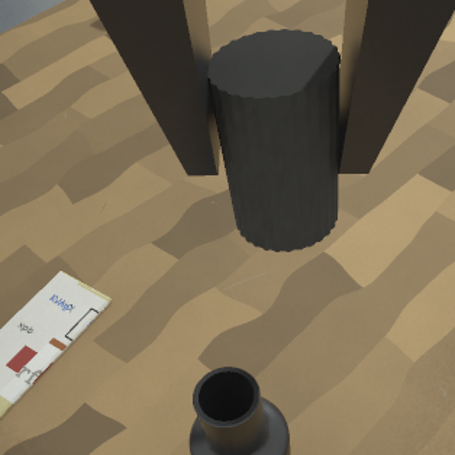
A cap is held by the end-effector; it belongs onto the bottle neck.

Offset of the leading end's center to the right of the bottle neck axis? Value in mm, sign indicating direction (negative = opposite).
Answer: 15.1
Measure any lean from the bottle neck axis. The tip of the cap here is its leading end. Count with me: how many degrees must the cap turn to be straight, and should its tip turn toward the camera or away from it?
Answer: 5 degrees, away from the camera.
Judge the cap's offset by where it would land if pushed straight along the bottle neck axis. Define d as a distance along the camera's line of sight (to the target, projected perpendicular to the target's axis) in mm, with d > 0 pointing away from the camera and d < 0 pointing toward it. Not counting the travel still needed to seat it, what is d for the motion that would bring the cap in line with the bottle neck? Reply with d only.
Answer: -27.6
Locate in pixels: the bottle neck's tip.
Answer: (226, 395)
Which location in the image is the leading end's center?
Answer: (286, 216)
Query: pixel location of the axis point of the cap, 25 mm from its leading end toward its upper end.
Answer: (272, 64)
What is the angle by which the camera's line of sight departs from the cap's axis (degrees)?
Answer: 52 degrees
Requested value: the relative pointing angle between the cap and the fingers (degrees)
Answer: 11 degrees
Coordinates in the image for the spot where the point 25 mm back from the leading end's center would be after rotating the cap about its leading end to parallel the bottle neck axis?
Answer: (281, 72)
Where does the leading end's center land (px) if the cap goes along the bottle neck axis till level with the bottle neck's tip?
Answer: (288, 266)
